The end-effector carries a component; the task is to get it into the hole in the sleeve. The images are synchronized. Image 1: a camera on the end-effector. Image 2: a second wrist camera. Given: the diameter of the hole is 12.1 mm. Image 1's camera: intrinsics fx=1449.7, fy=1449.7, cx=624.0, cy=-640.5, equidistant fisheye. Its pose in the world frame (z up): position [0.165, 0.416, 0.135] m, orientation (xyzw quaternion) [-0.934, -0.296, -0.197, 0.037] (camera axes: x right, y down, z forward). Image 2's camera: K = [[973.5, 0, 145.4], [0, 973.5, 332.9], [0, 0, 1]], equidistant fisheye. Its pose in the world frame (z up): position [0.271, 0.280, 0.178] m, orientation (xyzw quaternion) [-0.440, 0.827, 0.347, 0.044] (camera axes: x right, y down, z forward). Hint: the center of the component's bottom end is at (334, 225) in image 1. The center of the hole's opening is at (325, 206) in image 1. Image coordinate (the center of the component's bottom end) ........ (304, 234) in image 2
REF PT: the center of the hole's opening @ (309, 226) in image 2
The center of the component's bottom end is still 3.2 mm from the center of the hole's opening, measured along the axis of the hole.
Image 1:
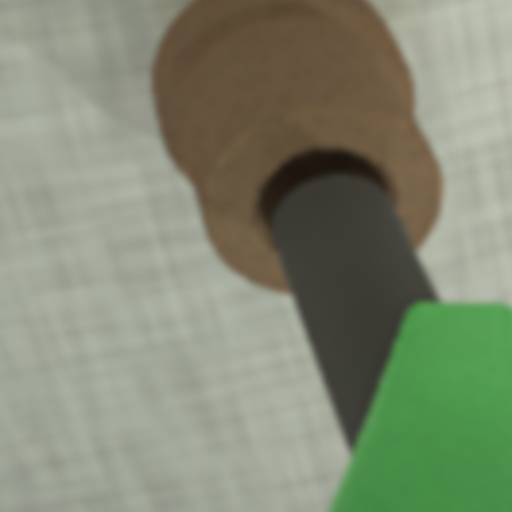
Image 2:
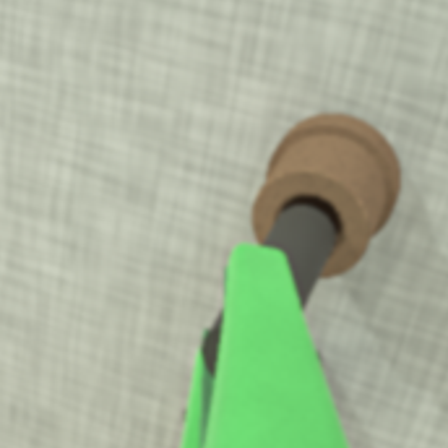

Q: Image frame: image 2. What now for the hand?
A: It's lined up and straight, so guide it straight in.
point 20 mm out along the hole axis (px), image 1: (381, 340)
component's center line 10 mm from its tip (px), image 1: (361, 291)
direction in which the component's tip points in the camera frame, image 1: [-0.39, -0.05, 0.92]
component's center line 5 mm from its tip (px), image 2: (297, 247)
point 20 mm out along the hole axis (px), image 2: (280, 280)
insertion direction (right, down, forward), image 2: [0.38, -0.54, 0.75]
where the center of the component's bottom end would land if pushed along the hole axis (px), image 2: (308, 226)
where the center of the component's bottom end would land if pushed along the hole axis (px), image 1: (326, 206)
